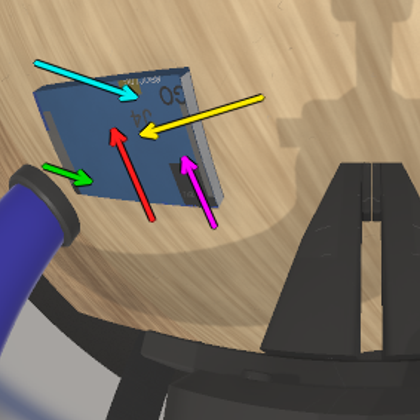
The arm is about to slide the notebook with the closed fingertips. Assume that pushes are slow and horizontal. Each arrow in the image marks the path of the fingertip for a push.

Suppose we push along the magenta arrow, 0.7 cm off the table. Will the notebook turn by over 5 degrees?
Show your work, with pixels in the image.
The push goes from (214, 226) to (184, 158).
In the image, it goes mostly up.
The center of mass is at (116, 143).
The push's line passes right of the center of mass.
Pushing up, right of the center of mass, turns it counterclockwise.
Answer: Yes.
